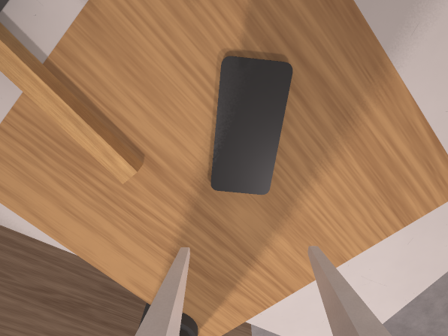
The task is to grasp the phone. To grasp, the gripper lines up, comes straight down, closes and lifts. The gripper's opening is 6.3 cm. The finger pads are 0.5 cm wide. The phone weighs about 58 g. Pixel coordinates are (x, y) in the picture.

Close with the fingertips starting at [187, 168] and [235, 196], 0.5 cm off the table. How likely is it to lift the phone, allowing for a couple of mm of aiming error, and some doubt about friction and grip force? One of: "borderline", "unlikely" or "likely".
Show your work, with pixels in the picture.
Way in: clear.
The fingers overlap it by 0.3 cm from their tips.
They only catch its edge, so the first finger pushes it aside.
Answer: unlikely
